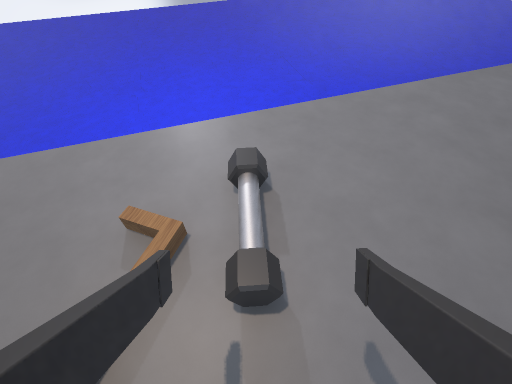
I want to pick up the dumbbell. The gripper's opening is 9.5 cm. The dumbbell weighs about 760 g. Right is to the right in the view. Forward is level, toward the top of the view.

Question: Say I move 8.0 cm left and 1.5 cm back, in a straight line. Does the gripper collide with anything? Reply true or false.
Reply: false
